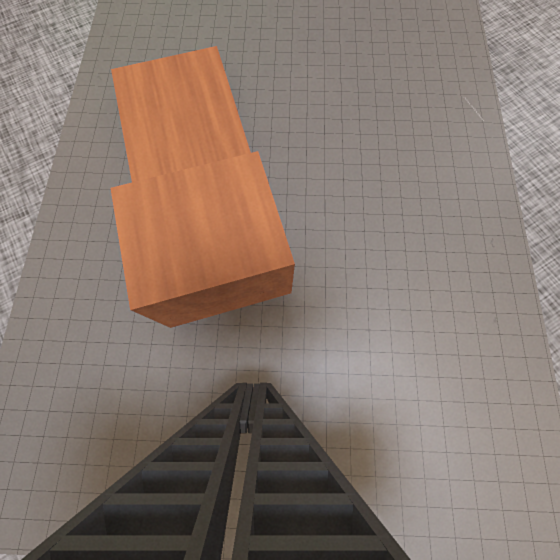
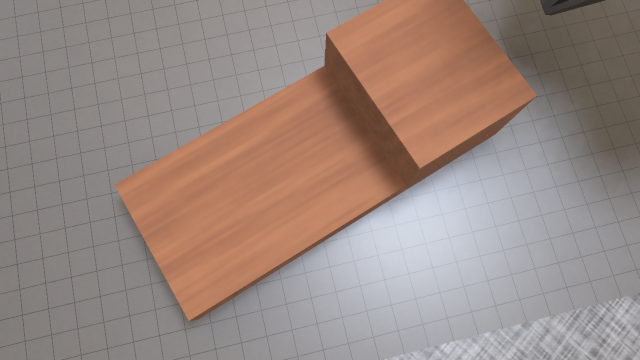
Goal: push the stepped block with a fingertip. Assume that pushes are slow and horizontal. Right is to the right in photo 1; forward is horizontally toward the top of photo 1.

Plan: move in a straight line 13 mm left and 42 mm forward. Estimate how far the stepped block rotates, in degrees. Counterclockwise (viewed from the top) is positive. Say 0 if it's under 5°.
0

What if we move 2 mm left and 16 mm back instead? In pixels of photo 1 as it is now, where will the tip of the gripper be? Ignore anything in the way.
[247, 437]
